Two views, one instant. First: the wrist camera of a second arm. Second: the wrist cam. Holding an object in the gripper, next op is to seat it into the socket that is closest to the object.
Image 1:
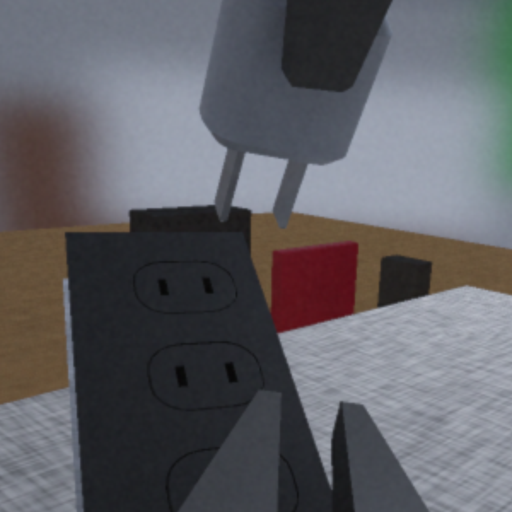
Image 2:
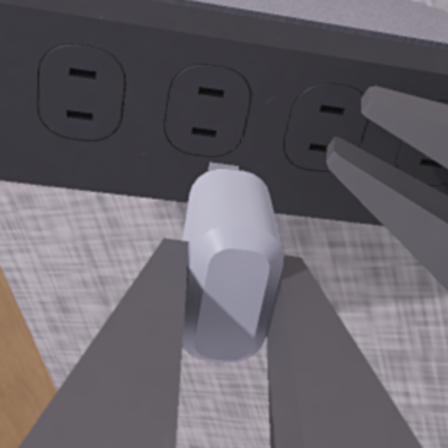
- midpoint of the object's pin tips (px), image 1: (249, 217)
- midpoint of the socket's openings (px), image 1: (206, 374)
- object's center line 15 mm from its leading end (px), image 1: (269, 151)
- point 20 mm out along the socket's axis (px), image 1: (212, 316)
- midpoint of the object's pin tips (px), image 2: (218, 192)
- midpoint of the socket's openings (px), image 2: (207, 112)
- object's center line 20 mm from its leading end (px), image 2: (223, 236)
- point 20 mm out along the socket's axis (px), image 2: (209, 149)
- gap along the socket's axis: 48.0 mm
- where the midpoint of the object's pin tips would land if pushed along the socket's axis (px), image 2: (212, 95)
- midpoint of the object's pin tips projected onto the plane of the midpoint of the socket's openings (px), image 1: (227, 374)
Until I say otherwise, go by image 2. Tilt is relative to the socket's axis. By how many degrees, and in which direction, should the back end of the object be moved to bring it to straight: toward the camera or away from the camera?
7.9°, away from the camera
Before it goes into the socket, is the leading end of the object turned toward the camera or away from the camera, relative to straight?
away
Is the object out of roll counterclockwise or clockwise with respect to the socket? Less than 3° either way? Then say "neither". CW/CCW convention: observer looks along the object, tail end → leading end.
neither
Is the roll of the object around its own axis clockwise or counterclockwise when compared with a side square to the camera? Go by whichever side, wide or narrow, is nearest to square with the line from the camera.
clockwise
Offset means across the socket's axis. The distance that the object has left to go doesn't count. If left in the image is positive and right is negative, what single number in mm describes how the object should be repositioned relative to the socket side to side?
+1.6 mm
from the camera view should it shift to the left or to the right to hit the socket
to the left
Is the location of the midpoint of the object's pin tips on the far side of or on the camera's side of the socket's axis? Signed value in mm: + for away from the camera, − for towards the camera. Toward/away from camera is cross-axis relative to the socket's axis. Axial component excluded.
-5.2
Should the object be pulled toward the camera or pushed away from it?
pushed
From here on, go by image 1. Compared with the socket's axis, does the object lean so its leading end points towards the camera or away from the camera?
towards
